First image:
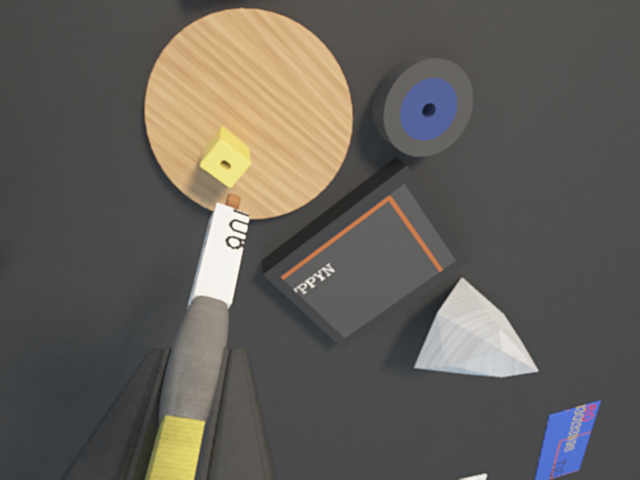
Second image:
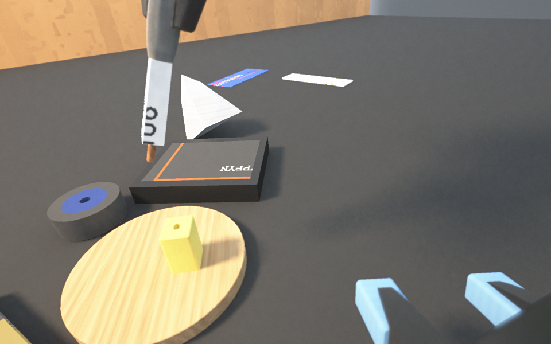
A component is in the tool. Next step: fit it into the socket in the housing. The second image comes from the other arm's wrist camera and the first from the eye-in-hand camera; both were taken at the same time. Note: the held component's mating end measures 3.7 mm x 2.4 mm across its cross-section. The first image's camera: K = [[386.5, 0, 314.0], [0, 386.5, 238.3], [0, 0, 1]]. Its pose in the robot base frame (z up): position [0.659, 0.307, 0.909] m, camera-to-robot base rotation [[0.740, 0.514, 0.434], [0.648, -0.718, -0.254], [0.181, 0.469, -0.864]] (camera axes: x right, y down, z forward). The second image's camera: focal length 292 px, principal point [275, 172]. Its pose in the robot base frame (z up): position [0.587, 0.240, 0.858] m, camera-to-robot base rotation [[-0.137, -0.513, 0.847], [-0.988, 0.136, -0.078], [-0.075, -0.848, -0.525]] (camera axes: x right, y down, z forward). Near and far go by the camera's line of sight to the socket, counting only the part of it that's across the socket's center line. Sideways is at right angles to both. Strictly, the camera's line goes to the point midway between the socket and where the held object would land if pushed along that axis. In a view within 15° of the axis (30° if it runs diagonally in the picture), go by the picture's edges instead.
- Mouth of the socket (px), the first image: [225, 164]
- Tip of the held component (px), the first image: [234, 197]
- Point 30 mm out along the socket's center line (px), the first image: [223, 199]
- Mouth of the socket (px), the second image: [176, 226]
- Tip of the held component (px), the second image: [150, 160]
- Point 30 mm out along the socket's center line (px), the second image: [154, 161]
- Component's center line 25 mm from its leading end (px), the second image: [157, 90]
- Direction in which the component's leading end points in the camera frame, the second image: [-0.26, 0.87, 0.41]
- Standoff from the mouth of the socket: 29.8 mm
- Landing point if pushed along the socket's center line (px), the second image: [172, 224]
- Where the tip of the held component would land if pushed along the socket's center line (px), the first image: [233, 163]
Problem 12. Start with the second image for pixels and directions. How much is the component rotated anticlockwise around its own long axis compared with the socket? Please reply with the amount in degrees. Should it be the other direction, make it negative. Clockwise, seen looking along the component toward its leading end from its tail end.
18
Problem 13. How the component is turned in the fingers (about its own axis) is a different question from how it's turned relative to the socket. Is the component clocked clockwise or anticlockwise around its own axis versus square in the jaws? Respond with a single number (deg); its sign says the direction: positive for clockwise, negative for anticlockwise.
29
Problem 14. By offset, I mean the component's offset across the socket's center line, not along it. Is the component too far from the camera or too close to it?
Too far from the camera, by 2.5 mm.
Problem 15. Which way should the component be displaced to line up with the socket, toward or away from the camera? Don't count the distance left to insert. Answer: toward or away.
toward
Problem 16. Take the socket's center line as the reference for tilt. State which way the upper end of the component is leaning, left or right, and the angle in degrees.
Right, 20 degrees
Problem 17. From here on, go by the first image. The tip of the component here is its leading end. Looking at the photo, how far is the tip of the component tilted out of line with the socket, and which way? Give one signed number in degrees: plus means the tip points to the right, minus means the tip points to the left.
8°
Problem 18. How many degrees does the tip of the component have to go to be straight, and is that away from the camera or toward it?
19°, away from the camera
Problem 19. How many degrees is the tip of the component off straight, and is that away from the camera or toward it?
19°, toward the camera
